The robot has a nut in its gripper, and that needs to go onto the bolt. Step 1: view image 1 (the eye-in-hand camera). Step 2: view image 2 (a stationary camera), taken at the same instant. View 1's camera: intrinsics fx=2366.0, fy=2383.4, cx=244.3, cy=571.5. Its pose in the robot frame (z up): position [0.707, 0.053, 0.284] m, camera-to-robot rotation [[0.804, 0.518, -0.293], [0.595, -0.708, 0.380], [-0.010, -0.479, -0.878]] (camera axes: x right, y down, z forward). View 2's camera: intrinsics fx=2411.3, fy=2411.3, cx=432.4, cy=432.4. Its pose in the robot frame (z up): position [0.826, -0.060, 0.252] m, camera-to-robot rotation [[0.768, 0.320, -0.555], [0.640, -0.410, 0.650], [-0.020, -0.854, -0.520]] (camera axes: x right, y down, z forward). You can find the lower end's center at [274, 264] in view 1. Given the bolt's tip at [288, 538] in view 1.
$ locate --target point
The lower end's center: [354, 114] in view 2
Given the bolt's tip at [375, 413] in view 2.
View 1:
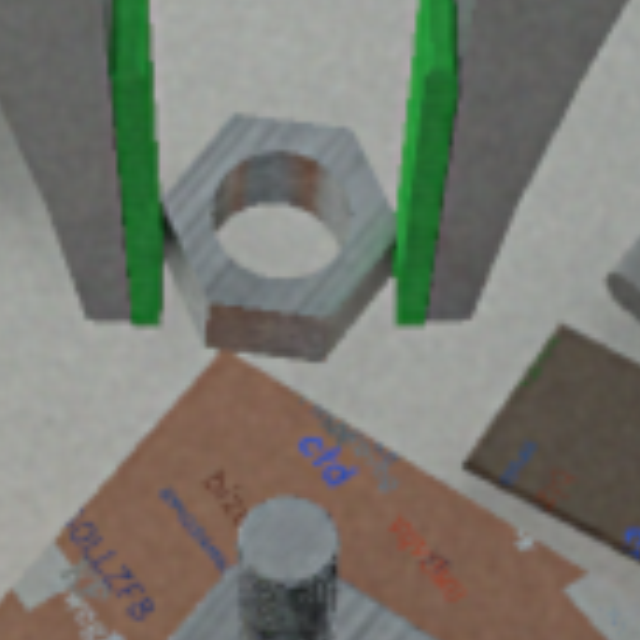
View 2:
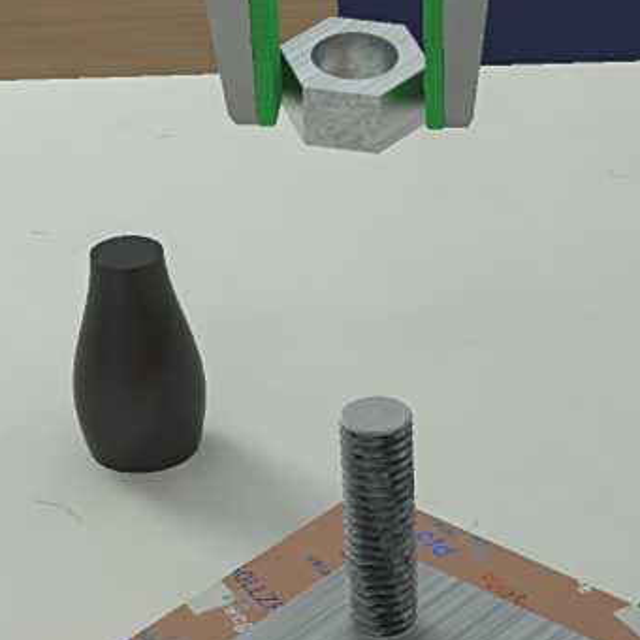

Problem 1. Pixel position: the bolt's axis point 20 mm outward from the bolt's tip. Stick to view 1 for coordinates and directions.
[289, 425]

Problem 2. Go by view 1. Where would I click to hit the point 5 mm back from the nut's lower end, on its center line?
[278, 235]

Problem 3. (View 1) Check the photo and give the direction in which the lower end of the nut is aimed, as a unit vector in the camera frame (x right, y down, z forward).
[-0.05, 0.32, 0.94]

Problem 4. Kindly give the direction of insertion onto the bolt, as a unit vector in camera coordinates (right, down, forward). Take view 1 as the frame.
[0.01, 0.48, 0.88]

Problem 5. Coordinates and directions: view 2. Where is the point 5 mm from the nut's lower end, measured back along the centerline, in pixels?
[354, 80]

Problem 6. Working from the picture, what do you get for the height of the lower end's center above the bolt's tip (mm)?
42.3

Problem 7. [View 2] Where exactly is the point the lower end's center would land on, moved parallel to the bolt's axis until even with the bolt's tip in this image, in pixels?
[366, 410]

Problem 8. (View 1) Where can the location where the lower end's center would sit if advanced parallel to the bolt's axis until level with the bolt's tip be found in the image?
[274, 531]

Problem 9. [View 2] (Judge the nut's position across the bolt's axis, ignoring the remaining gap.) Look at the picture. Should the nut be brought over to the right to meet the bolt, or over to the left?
right

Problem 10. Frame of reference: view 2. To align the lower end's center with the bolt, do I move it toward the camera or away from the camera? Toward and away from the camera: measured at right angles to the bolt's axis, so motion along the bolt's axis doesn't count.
Toward

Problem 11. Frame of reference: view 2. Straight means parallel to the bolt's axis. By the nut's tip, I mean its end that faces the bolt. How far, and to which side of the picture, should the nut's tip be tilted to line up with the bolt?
2° to the right

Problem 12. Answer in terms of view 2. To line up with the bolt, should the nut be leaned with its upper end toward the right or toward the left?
Its upper end should be leaned toward the left.

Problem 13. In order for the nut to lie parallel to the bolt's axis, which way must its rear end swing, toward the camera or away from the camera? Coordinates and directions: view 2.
Away

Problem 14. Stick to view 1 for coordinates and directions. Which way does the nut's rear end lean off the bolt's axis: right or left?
Right

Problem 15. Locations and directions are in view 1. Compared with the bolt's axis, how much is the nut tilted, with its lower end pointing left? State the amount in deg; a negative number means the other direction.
4

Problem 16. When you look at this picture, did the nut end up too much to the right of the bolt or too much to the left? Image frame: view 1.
left

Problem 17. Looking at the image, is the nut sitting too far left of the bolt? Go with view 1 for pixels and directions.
Yes
